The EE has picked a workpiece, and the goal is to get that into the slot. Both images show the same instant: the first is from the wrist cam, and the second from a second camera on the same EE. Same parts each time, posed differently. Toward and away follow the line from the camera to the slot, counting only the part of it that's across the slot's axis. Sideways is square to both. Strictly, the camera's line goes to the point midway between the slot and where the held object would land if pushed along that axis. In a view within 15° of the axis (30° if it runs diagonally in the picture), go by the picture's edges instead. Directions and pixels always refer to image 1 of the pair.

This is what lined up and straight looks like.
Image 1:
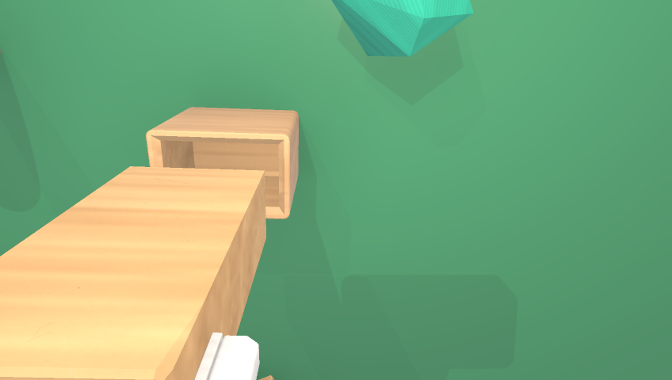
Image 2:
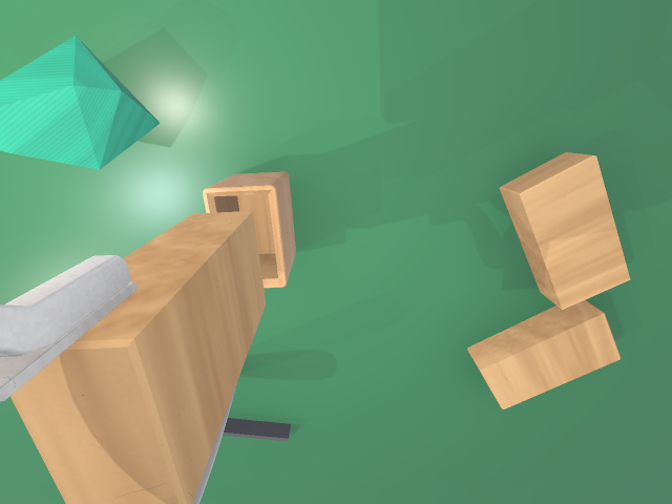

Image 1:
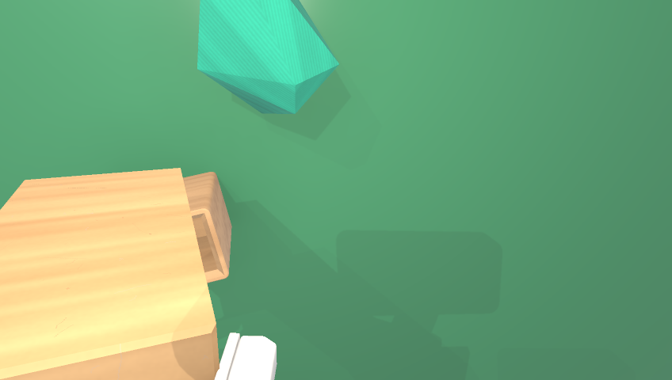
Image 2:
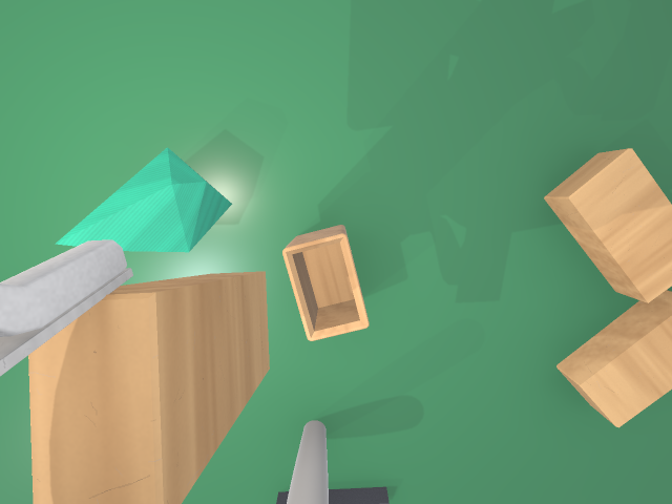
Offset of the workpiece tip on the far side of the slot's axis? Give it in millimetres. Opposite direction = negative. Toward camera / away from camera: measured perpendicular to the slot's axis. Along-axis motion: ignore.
-25

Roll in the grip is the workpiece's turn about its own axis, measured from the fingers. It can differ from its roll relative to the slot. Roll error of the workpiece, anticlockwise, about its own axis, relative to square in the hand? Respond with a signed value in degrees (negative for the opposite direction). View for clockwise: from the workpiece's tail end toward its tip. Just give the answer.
0
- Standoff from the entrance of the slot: 26 mm

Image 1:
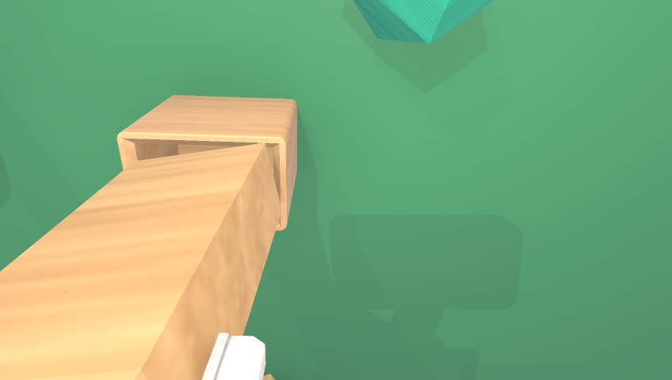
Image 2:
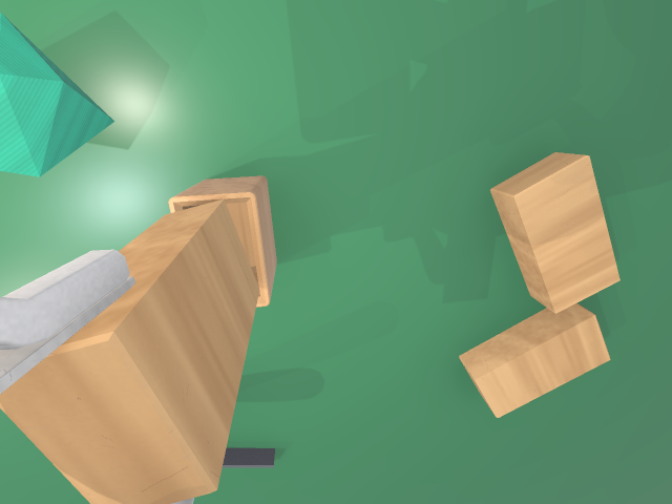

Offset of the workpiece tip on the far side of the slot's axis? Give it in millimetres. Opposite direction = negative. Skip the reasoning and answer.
-2

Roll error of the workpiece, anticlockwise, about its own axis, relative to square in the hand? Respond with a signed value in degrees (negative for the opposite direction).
11
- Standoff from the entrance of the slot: 3 mm

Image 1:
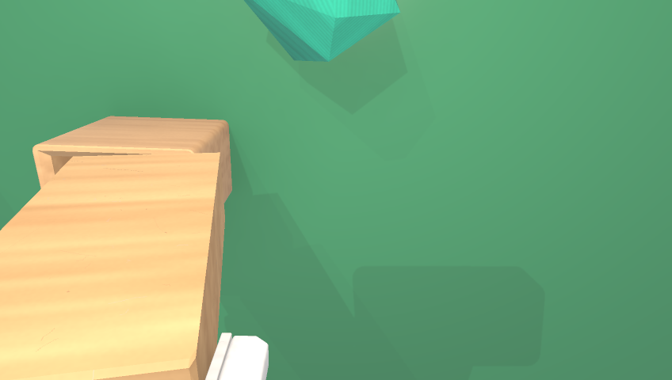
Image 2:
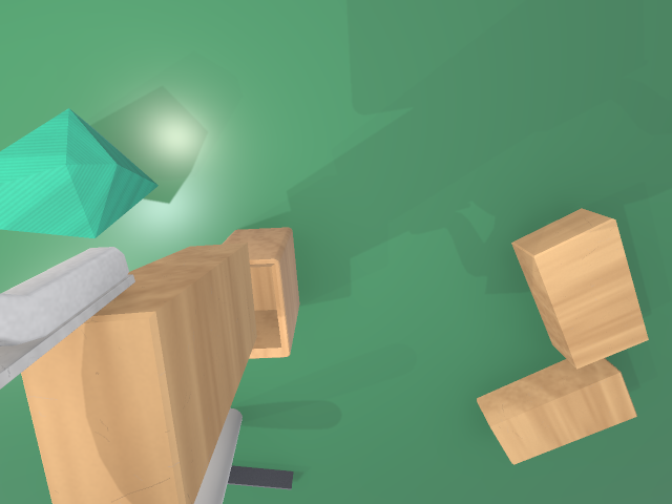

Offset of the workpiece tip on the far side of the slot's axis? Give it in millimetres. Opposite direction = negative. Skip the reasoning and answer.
-13

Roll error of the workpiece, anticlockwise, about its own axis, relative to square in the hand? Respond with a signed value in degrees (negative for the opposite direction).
0
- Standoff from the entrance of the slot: 6 mm
